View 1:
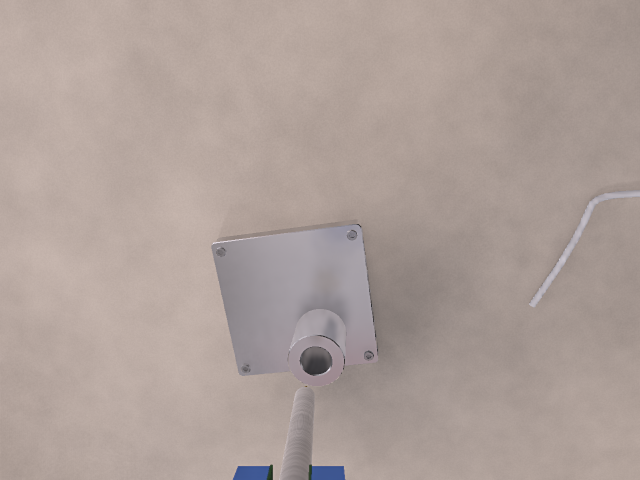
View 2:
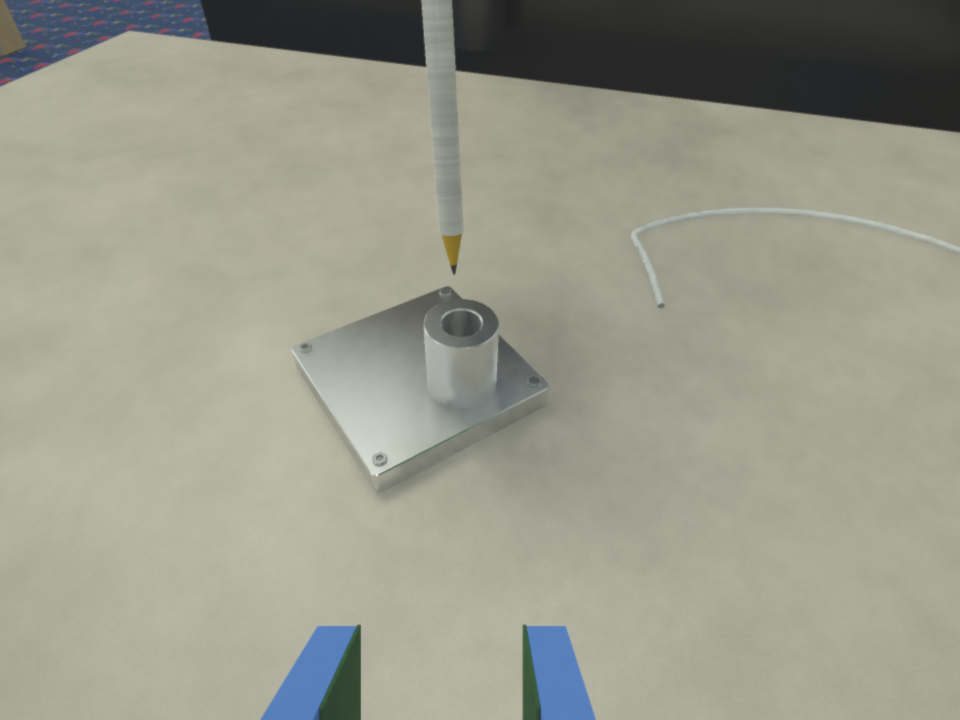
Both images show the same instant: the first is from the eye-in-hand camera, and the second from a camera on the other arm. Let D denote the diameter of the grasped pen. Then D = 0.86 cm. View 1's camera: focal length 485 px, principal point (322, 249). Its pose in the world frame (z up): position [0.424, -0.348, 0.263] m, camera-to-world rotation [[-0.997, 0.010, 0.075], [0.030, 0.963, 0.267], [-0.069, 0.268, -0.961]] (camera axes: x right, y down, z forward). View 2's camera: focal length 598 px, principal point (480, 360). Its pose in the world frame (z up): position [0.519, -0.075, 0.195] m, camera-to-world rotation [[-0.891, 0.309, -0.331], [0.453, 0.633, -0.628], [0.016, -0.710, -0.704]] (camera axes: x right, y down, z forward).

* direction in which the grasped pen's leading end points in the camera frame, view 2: [0.04, 0.87, 0.48]
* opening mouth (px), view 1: (316, 361)
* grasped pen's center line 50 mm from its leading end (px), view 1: (301, 426)
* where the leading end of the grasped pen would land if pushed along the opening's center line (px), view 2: (455, 324)
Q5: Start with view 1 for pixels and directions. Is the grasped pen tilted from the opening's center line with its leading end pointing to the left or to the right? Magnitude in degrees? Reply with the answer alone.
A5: left, 1.3 degrees
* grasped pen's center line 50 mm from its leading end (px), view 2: (444, 122)
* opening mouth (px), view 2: (461, 322)
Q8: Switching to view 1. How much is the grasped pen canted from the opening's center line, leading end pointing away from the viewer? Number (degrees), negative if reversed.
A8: 16.0
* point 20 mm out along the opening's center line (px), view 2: (461, 279)
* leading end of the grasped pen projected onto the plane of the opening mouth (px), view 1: (310, 361)
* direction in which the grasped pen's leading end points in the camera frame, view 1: [0.00, 0.00, 1.00]
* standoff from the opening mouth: 23 mm
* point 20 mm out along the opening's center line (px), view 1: (312, 382)
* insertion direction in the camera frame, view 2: [-0.02, 0.71, 0.70]
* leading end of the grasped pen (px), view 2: (454, 274)
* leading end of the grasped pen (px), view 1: (306, 386)
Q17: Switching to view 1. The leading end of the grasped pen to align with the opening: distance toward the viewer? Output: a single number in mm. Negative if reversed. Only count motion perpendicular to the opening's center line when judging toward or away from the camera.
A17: 1
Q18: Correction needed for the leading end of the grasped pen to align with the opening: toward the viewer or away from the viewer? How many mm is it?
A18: toward, 1 mm
